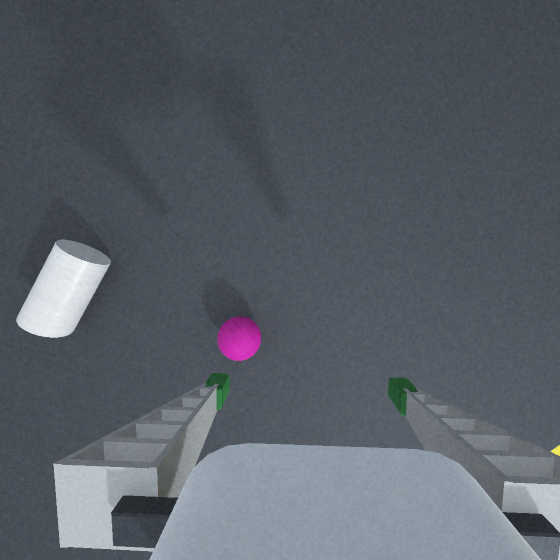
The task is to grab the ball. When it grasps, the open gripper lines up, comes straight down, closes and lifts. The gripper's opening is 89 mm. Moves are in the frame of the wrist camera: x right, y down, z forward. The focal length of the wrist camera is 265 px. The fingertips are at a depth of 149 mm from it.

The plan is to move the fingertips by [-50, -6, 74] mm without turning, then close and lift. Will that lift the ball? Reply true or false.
true

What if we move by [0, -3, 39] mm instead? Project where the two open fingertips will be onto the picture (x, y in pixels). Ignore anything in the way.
[239, 357] and [365, 360]

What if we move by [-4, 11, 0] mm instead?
[222, 402] and [380, 406]
